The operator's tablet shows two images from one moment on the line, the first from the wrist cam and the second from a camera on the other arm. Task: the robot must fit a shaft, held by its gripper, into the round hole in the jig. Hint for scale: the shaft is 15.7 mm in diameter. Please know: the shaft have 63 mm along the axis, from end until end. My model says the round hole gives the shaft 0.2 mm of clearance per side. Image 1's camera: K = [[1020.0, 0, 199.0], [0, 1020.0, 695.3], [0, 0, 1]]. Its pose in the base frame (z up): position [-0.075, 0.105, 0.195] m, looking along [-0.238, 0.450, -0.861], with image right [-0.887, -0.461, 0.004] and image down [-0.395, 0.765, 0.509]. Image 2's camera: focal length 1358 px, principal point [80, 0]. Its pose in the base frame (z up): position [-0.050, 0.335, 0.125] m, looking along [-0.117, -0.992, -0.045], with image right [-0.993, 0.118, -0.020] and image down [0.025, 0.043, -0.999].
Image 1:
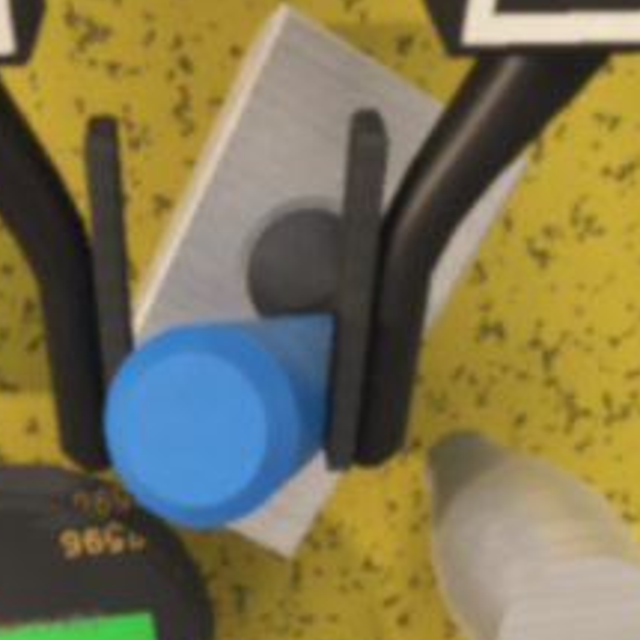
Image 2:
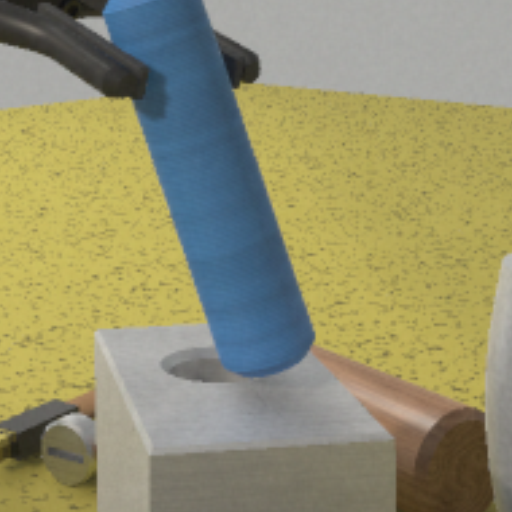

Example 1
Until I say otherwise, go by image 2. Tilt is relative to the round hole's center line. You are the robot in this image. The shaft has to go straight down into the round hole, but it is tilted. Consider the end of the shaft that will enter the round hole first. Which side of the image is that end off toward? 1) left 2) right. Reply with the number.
2

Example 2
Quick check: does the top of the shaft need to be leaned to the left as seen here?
No.

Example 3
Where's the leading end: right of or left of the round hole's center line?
Right

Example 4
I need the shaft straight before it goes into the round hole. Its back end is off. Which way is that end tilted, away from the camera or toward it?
Toward the camera.

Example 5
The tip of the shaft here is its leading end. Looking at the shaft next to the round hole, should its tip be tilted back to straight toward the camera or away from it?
Its tip should be tilted back toward the camera.

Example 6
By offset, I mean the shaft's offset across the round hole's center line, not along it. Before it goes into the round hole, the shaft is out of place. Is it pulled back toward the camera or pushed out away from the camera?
Pulled back

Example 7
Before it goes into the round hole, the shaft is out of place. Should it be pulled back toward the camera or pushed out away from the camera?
Pushed out

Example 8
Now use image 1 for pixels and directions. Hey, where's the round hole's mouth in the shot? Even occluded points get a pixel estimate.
[308, 277]

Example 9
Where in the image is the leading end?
[316, 377]

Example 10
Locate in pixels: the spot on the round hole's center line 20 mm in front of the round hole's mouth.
[325, 305]

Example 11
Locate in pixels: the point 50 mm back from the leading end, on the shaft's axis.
[231, 414]

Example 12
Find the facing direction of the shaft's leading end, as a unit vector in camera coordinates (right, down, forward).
[0.25, -0.35, 0.90]

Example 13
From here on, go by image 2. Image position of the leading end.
[272, 361]

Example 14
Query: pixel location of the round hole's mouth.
[217, 364]

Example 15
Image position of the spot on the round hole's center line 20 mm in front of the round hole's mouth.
[215, 244]

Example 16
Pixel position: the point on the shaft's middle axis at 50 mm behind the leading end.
[172, 65]

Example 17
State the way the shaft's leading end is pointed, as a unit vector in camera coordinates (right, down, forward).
[0.32, 0.94, 0.05]

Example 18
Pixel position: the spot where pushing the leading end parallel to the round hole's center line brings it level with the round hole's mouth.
[272, 381]

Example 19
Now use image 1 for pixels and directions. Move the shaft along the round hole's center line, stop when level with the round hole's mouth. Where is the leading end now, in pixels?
[313, 372]
